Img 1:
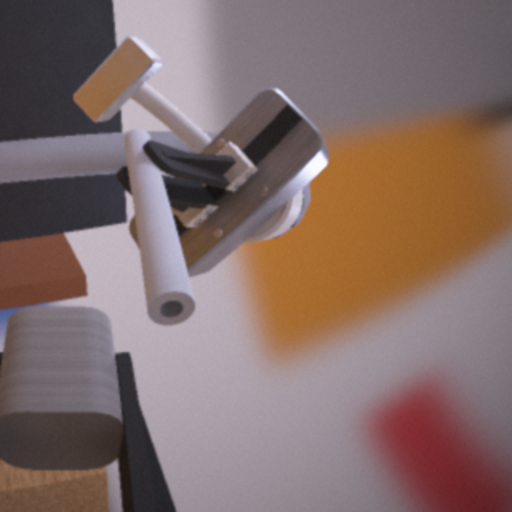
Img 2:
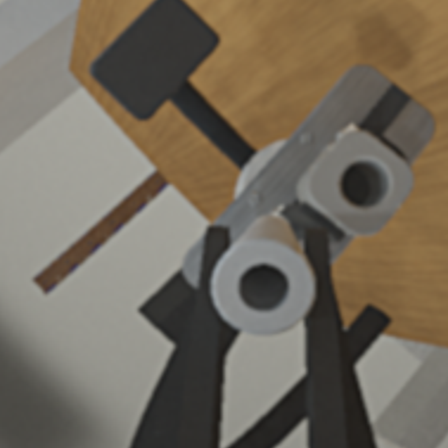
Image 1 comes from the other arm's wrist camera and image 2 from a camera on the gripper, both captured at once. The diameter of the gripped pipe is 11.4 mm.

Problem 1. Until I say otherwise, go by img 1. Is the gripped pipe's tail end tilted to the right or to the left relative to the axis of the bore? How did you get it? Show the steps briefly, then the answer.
Tip at (171, 309)
50 mm back along its center line: (150, 201)
If it were straight, that would be at (140, 204)
The difference has a component of 9.9 px to the right
At about 3.04 px/mm, that's 9.9 / 3.04 = 3.3 mm
Its tail end leans asin(3.3 / 50) = 4° that way, so its tip points to the left
Answer: right

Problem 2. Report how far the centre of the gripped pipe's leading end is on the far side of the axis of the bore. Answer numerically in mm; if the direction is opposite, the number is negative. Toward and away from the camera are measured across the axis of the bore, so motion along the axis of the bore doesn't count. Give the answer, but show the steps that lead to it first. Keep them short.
Tip at (171, 309), bore at (56, 343)
Gap along the axis ≈ 0.5 mm
Pushed straight in, it lands at (171, 310)
Its miss has a component of 17.7 px nearer to the camera
Scale that way ≈ 2.85 px/mm
Offset = 17.7 / 2.85 = 6.2 mm
Answer: -6.2

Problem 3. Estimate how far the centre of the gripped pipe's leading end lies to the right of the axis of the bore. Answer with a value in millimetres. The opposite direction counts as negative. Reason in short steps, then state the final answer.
Tip at (171, 309), bore at (56, 343)
Gap along the axis ≈ 0.5 mm
Pushed straight in, it lands at (171, 310)
Its miss has a component of 118.8 px to the right
Scale that way ≈ 4.25 px/mm
Offset = 118.8 / 4.25 = 28.0 mm
Answer: 28.0
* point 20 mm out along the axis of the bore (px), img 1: (57, 291)
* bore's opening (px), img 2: (365, 183)
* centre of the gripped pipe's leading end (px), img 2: (270, 236)
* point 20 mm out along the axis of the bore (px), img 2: (381, 178)
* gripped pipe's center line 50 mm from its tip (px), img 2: (268, 251)
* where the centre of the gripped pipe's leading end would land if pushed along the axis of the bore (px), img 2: (270, 236)
